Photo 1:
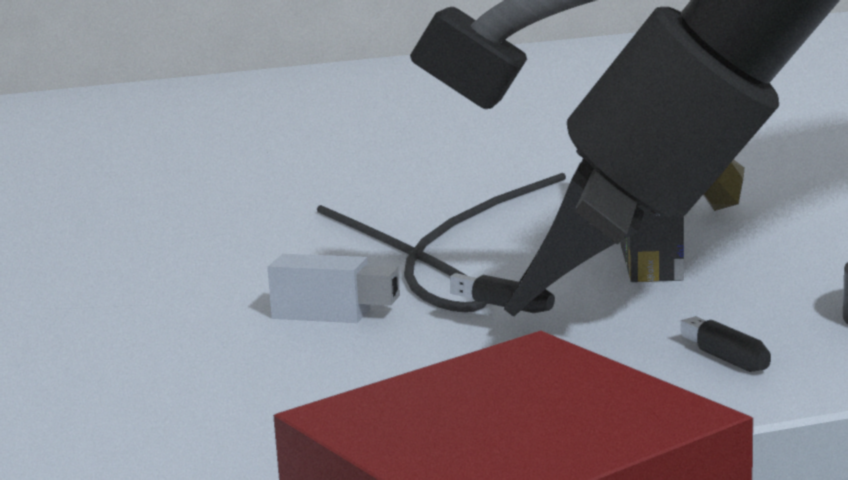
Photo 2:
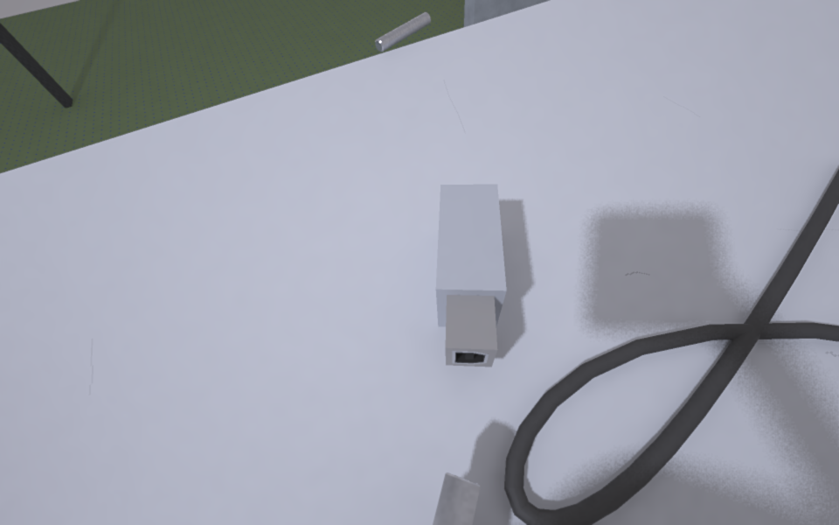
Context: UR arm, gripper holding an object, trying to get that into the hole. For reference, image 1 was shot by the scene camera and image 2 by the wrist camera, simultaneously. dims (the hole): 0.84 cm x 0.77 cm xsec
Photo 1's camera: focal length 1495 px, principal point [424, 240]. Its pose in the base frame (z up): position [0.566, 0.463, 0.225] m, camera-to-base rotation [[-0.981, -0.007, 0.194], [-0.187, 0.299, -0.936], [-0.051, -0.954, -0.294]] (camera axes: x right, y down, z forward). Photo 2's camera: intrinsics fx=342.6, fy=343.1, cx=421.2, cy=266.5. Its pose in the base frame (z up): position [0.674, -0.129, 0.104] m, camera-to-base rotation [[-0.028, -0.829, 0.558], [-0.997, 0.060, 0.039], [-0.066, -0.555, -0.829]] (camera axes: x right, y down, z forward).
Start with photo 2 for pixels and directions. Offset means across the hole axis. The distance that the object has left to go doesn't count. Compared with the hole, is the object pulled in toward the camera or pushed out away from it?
Pulled in
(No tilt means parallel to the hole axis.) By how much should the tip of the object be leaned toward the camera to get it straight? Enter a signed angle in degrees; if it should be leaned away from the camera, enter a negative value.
-3°
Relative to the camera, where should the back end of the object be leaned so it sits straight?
Toward the camera
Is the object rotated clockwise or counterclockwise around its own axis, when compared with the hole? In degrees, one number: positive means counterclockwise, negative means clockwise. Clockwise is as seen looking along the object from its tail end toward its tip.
0
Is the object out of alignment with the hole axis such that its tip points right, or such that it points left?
right
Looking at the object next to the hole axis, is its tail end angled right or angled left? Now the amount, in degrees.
left, 15 degrees
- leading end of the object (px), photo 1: [453, 282]
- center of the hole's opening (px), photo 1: [394, 285]
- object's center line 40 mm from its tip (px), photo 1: [537, 299]
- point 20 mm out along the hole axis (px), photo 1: [439, 287]
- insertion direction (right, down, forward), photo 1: [-0.96, -0.03, 0.28]
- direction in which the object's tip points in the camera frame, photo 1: [-0.86, -0.17, 0.48]
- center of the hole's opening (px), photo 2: [469, 358]
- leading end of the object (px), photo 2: [462, 478]
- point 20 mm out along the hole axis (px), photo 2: [471, 442]
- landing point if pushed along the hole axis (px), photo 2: [462, 353]
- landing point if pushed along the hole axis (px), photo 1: [393, 279]
